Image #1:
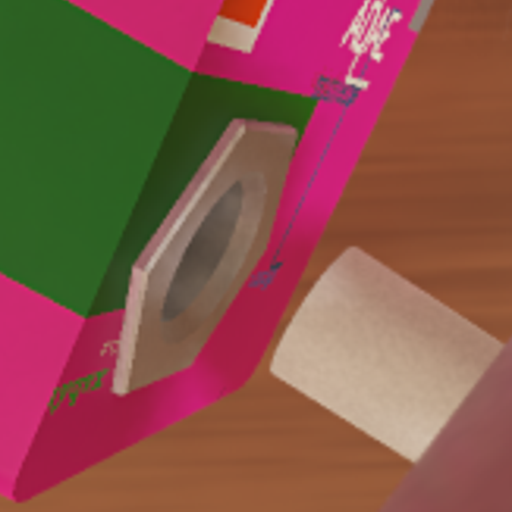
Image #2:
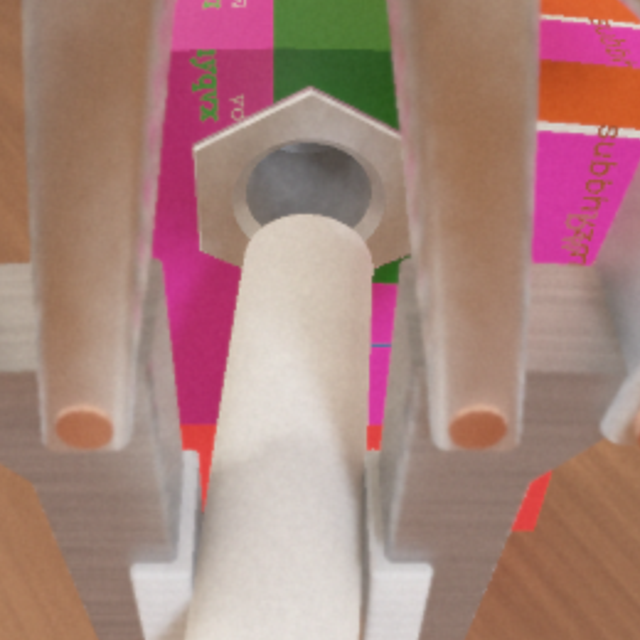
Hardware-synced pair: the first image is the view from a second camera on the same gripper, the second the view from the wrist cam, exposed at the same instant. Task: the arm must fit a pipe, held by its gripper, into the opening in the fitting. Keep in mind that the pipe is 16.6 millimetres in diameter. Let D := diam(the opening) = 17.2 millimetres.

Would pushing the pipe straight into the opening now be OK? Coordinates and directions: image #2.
Not yet. Tilt the pipe's tail end 4.5° to the right, pivoting on its leading end. Shift the pipe 2.3 mm nearer to the camera. Then push it straight in.
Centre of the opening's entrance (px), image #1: (215, 259)
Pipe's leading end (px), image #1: (314, 310)
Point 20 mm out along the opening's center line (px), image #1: (386, 352)
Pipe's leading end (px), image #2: (308, 265)
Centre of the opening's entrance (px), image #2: (309, 202)
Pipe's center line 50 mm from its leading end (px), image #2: (277, 589)
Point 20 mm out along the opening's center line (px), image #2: (312, 297)
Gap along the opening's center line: 10.9 mm
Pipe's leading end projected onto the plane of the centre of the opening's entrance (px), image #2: (306, 215)
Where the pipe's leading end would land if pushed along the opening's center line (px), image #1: (222, 259)
